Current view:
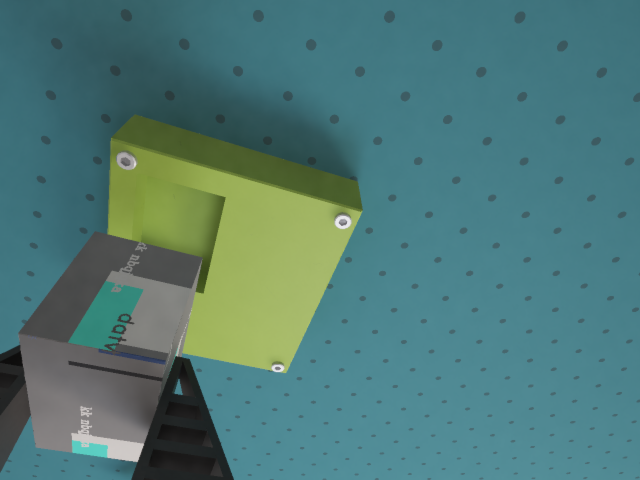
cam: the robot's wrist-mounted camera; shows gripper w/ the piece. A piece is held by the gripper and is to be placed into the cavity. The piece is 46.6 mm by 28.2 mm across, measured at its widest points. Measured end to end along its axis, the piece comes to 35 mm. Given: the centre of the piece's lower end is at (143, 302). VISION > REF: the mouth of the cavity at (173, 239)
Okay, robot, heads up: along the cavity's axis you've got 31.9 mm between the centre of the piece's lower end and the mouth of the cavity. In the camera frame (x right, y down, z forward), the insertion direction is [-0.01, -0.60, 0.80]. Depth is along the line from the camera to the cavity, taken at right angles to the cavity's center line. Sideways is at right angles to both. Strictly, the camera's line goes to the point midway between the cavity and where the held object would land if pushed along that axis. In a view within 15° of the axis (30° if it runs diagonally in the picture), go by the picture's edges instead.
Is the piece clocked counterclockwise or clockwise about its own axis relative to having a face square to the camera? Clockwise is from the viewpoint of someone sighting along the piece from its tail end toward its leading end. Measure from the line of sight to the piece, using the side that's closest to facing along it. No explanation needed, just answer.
Counterclockwise
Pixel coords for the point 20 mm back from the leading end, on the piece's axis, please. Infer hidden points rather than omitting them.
(117, 357)
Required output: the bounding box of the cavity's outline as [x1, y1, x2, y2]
[128, 172, 225, 293]
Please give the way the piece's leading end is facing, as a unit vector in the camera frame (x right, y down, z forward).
[-0.01, -0.60, 0.80]
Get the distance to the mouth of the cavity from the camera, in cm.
15.8 cm
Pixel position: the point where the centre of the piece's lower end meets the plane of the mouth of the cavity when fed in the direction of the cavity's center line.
(173, 239)
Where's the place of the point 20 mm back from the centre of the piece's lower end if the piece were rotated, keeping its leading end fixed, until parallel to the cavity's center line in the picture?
(117, 357)
